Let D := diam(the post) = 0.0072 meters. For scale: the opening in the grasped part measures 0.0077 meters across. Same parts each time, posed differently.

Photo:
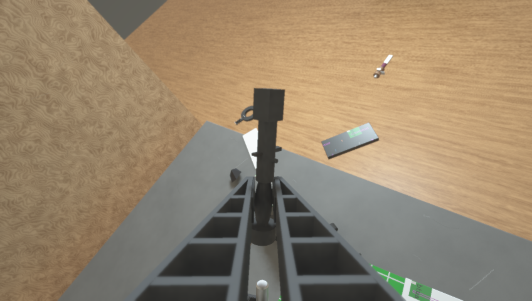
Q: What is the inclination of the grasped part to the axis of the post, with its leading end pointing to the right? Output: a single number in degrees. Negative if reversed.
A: -3

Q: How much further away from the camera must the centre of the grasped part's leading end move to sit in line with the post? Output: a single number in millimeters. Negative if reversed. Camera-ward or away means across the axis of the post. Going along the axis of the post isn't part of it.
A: -2

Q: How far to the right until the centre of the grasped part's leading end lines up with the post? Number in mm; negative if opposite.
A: 0
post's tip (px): (262, 283)
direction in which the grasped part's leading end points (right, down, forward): [-0.05, 0.96, 0.26]

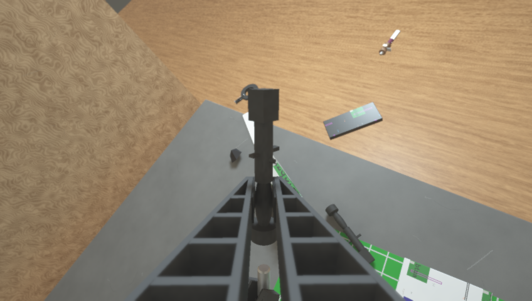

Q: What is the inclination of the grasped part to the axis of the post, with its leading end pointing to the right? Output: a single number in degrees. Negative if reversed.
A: 0

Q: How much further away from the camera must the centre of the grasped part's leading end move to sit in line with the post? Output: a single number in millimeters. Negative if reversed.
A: -4

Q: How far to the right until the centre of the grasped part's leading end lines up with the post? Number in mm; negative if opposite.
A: 0
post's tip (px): (263, 267)
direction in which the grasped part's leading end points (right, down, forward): [0.00, 0.96, 0.29]

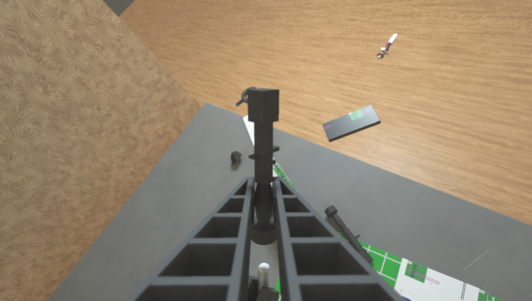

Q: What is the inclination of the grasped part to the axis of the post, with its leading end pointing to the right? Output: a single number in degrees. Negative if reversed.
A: 0

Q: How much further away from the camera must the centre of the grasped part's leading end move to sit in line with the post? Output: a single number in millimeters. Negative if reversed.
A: 0

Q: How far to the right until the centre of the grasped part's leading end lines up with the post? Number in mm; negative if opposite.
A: 0
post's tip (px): (264, 266)
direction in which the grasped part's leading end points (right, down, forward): [0.00, 0.95, 0.32]

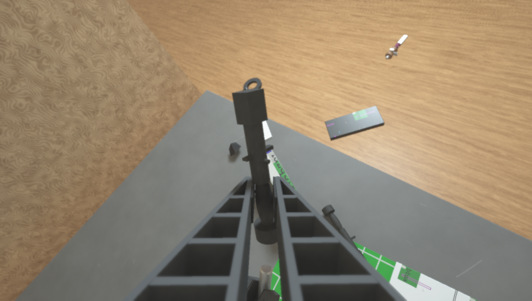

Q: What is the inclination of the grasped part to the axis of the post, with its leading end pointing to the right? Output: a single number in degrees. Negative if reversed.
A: 12

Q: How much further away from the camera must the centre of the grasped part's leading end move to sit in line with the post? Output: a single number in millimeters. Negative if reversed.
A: -5

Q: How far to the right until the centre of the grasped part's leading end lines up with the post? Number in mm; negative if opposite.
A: 0
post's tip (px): (266, 268)
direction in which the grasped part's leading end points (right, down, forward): [0.13, 0.94, 0.33]
